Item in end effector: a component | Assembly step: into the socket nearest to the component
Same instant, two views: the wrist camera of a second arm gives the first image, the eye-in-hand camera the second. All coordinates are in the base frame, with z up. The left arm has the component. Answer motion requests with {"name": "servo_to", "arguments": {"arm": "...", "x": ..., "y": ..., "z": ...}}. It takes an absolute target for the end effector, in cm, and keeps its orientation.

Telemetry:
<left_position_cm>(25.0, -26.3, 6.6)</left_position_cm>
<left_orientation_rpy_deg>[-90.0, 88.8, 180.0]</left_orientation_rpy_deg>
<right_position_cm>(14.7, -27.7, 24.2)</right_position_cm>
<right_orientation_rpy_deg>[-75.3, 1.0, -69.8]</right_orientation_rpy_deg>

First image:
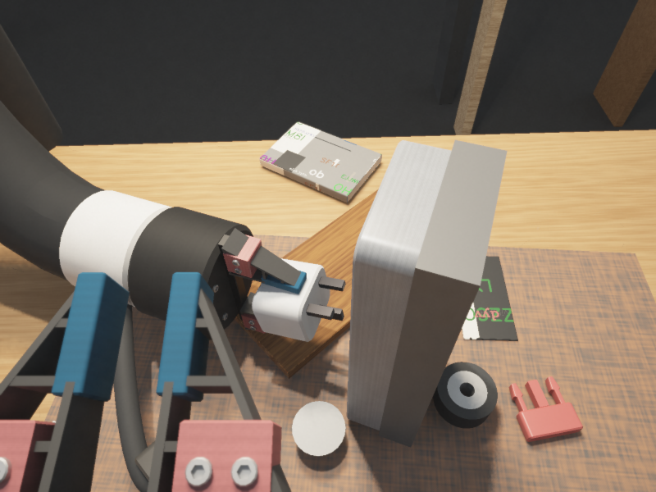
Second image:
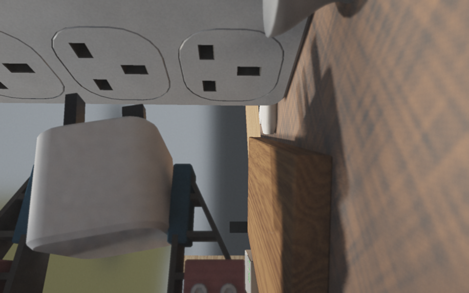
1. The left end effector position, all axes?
(25.0, -26.3, 6.6)
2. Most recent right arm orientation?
[-75.3, 1.0, -69.8]
